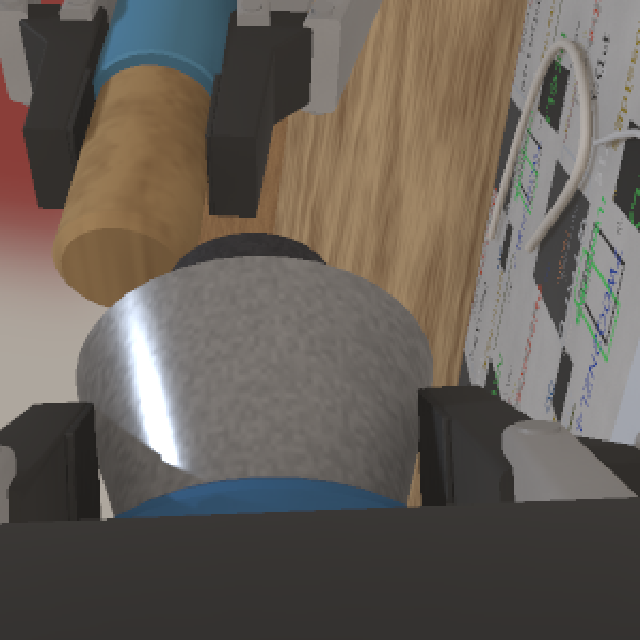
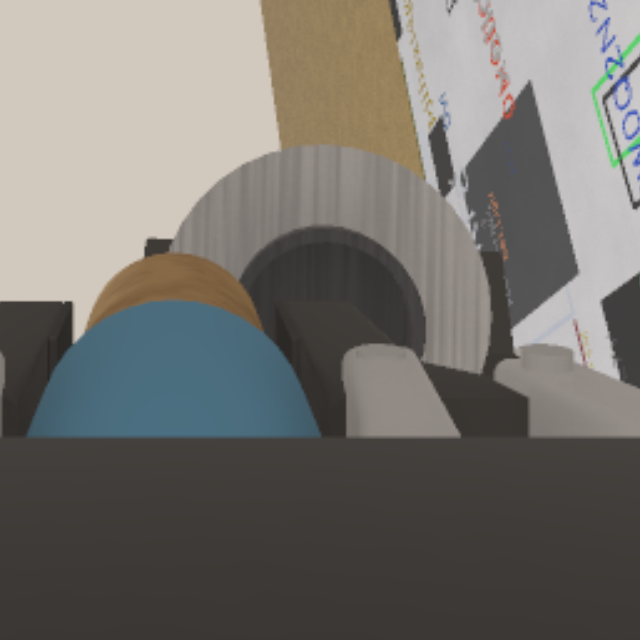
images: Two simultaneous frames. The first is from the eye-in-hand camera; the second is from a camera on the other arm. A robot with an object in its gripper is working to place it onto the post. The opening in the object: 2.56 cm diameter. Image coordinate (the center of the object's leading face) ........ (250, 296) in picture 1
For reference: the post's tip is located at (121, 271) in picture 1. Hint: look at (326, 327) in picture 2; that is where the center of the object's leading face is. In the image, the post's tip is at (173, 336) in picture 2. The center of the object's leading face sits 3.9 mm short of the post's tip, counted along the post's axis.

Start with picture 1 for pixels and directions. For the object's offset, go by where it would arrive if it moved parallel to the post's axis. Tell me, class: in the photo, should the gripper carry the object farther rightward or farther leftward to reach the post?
It should carry it farther leftward.

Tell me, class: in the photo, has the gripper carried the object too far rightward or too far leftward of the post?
It has carried it too far rightward.

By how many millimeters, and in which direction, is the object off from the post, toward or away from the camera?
3.0 mm toward the camera

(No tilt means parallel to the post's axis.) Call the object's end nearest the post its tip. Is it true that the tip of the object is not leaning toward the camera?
Yes

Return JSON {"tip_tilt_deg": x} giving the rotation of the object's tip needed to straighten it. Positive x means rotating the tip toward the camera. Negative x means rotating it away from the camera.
{"tip_tilt_deg": 4.8}

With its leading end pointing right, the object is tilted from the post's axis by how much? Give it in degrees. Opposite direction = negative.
-5.0

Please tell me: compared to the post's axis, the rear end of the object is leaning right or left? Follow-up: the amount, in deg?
Right, 5.0°
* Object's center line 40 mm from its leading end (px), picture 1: (259, 501)
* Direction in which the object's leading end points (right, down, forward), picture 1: [-0.02, -0.61, 0.79]
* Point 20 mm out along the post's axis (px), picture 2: (173, 308)
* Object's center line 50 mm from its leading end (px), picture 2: (318, 288)
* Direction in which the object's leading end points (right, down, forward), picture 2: [-0.10, -0.07, -0.99]
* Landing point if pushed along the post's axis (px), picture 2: (329, 333)
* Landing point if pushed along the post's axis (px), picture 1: (251, 279)
